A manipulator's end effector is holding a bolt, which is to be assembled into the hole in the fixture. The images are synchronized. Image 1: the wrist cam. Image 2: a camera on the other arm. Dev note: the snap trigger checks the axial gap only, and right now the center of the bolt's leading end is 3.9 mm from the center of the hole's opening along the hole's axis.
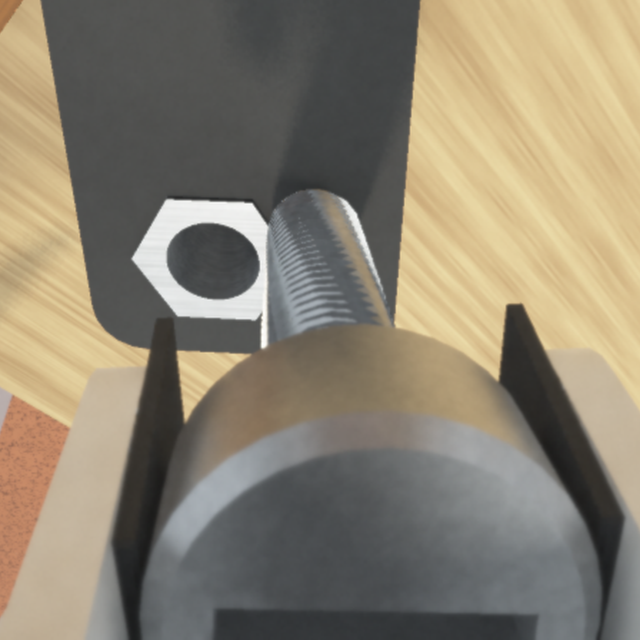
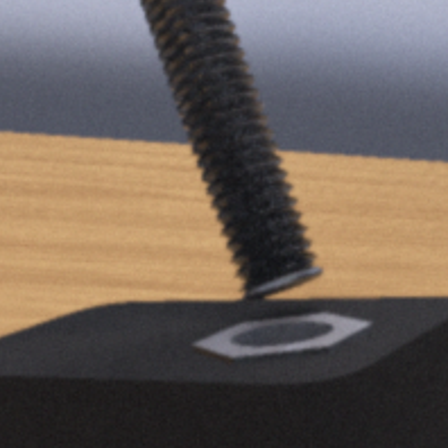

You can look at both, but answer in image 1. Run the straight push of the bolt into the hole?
Not yet. Tilt the bolt's rear end 2° left and 19° away from the camera, pivoting on its leading end. Move the bolt 16 mm left and 13 mm away from the camera. Then guide it straight in.
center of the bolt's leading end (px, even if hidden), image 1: (312, 232)
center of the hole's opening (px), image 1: (213, 262)
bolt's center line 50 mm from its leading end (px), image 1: (330, 349)
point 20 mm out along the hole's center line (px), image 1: (193, 334)
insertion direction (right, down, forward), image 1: [0.07, -0.57, 0.82]
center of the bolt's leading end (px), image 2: (284, 288)
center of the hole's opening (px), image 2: (282, 333)
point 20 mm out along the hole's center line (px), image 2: (266, 212)
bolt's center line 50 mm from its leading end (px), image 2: (195, 36)
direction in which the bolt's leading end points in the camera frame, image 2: [0.33, 0.93, -0.15]
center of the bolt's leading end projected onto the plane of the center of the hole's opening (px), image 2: (286, 309)
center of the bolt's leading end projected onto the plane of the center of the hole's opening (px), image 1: (314, 220)
